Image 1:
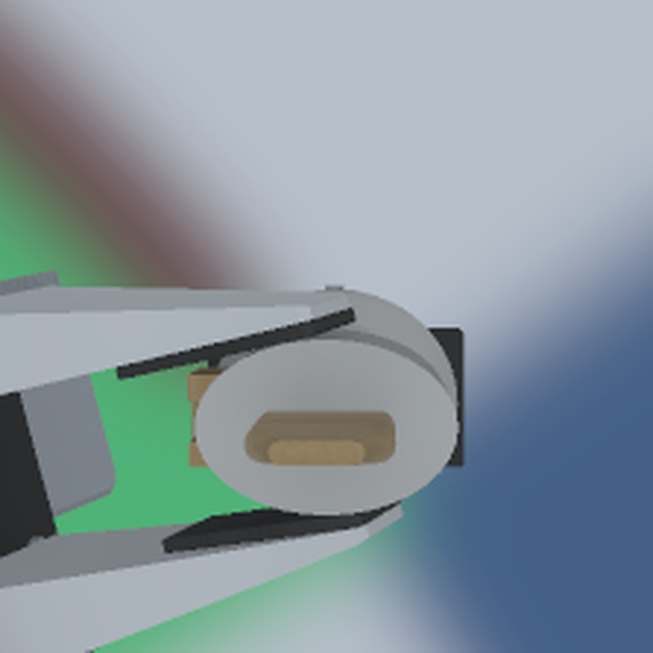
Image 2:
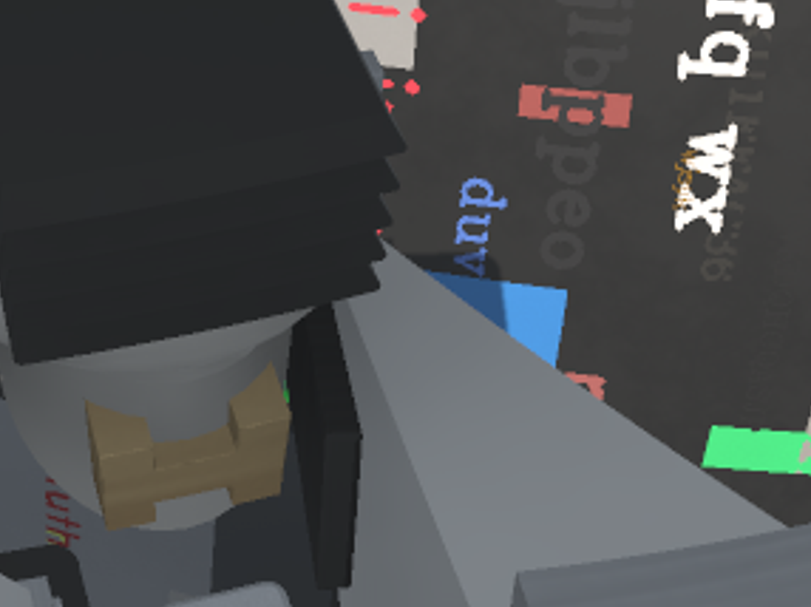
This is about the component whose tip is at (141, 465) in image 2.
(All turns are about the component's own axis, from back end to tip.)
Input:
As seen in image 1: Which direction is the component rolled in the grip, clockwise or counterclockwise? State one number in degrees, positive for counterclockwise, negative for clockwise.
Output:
-14
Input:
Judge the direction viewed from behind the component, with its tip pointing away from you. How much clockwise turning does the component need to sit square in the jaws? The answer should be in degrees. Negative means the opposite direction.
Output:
14
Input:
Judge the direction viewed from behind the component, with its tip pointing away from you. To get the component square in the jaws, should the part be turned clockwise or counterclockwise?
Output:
clockwise
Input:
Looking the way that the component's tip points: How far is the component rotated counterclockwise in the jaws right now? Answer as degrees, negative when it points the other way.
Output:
14
